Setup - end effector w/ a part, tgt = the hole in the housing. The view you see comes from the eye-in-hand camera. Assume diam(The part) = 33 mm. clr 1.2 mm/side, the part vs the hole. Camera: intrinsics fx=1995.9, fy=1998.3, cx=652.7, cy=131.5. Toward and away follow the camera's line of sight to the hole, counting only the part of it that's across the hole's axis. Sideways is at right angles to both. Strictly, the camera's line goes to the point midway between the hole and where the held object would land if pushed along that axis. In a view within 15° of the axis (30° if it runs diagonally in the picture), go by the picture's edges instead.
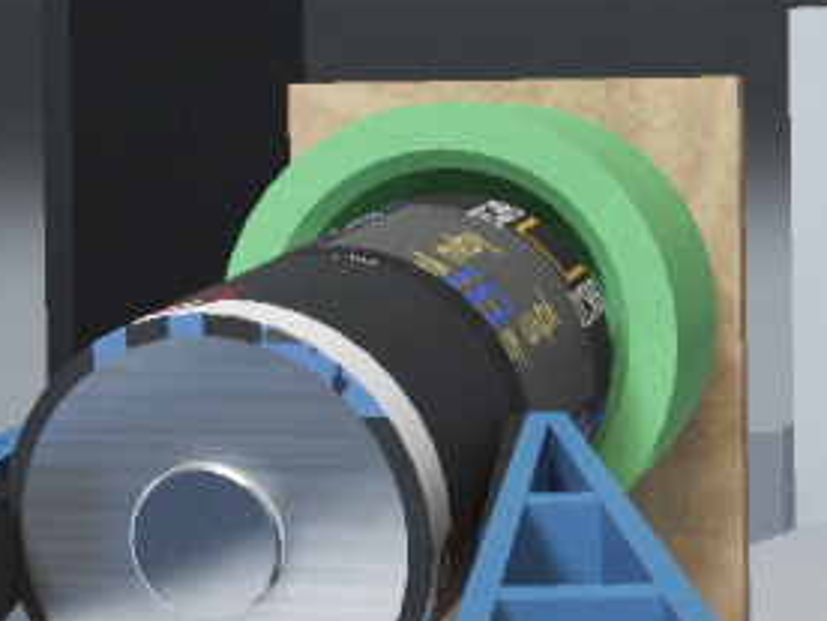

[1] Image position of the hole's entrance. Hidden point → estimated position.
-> (443, 339)
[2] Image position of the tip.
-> (455, 352)
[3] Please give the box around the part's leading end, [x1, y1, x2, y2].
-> [302, 194, 612, 509]
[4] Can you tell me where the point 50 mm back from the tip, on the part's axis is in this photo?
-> (269, 494)
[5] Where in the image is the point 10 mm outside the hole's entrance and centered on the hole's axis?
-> (416, 350)
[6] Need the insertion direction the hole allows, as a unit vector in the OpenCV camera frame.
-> [0.17, -0.01, 0.99]
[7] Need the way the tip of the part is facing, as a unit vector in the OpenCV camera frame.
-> [0.19, -0.11, 0.97]
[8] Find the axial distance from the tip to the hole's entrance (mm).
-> 3.4 mm
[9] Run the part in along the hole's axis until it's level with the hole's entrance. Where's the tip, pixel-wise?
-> (464, 348)
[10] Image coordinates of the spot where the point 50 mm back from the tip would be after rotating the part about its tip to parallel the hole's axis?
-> (284, 429)
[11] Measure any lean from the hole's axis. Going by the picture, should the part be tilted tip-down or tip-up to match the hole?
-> tip-down
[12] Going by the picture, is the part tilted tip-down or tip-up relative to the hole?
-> tip-up
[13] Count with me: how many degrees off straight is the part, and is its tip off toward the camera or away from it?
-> 4 degrees, toward the camera.
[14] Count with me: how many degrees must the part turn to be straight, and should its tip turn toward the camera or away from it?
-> 4 degrees, away from the camera.
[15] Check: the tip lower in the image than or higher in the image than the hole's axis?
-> Lower
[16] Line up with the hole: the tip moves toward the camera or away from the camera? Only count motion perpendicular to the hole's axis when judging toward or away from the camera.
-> Away
